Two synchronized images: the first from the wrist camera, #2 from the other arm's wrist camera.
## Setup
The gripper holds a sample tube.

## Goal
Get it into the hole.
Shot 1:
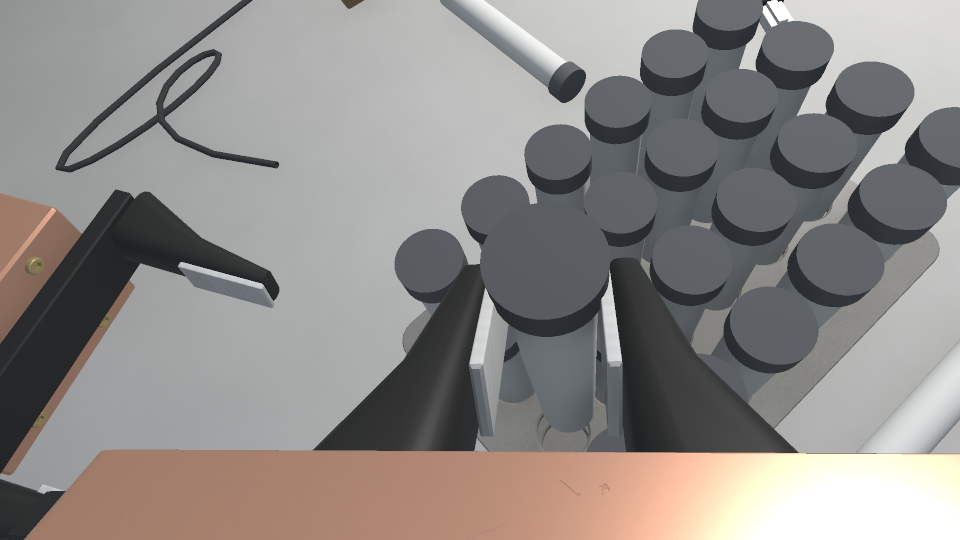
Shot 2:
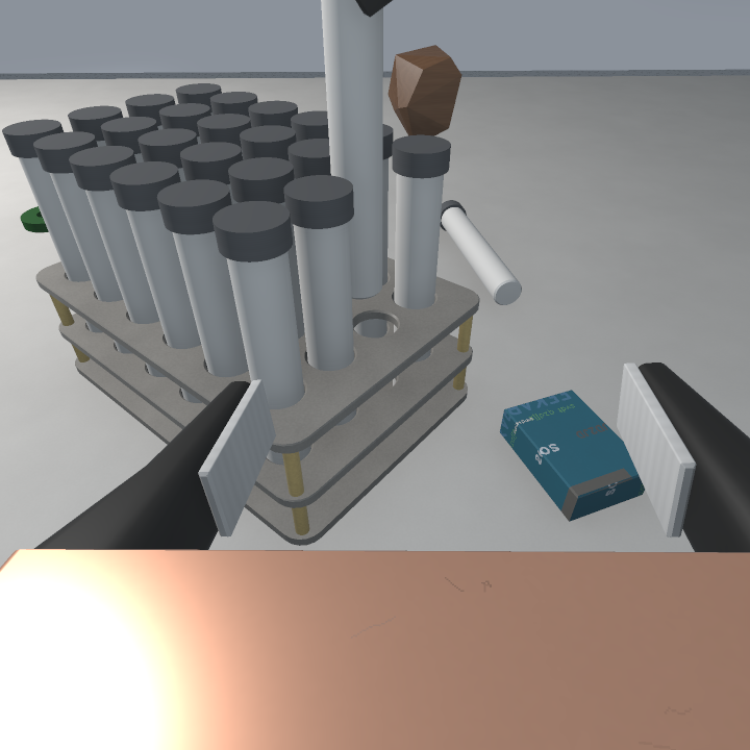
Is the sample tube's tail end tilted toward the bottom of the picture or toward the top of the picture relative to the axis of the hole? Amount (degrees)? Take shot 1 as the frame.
0°
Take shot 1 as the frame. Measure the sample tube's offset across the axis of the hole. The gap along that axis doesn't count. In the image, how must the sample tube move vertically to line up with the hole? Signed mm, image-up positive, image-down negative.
-5.1 mm
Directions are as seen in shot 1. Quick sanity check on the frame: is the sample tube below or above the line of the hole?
Above
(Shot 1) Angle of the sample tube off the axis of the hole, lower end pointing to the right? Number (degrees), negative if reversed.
0
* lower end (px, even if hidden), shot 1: (568, 406)
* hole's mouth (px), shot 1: (562, 431)
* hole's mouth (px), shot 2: (375, 323)
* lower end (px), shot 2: (360, 288)
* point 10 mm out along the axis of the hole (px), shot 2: (375, 300)
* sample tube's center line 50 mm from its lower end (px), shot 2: (356, 143)
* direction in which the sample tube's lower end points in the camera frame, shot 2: [0.01, 0.77, 0.64]
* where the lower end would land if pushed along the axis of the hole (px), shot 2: (360, 320)
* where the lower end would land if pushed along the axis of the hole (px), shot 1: (569, 415)
